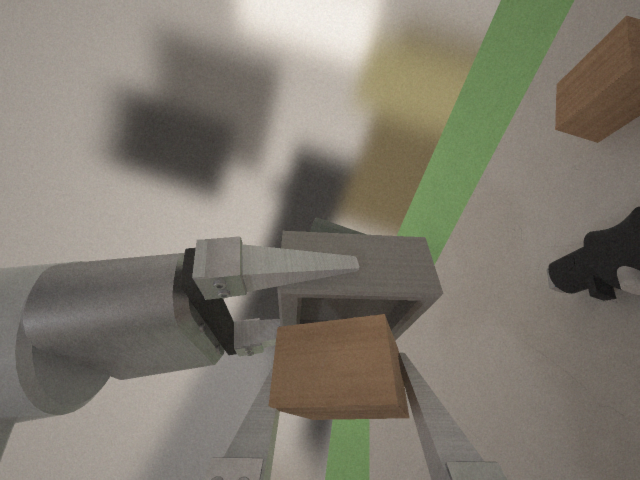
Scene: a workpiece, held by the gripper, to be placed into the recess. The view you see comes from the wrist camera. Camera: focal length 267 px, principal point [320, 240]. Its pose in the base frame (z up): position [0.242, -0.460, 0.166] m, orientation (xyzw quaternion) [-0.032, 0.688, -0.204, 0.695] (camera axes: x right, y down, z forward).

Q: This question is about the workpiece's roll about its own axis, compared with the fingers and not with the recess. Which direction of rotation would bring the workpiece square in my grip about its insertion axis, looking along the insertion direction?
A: Clockwise
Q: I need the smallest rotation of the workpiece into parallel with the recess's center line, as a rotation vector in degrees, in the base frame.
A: [-1, -1, -1]
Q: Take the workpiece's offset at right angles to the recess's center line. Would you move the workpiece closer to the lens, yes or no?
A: No
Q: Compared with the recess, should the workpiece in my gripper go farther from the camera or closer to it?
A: It should go farther from the camera.
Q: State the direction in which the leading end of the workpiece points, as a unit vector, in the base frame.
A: [0.41, -0.87, 0.27]
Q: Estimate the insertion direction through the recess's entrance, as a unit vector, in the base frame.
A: [0.40, -0.87, 0.30]
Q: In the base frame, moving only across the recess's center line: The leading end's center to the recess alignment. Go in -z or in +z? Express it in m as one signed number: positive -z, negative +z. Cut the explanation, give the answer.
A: 0.006
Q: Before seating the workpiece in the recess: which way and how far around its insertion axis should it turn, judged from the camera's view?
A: clockwise 24.5°
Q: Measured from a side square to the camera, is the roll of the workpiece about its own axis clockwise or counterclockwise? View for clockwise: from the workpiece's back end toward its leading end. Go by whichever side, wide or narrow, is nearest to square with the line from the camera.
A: counterclockwise
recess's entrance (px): [351, 322]
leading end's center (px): [343, 338]
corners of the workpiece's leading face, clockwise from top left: [277, 326], [384, 313], [398, 348], [314, 355]
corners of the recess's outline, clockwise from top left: [301, 299], [420, 302], [386, 339], [298, 337]
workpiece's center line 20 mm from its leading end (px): [344, 380]
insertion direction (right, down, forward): [-0.01, -0.80, 0.61]
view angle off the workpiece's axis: 71.9 degrees
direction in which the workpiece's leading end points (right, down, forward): [0.01, -0.78, 0.62]
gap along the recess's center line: 0.009 m
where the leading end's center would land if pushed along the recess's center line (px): [341, 320]
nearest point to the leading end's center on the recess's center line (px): [352, 339]
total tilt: 1.9 degrees
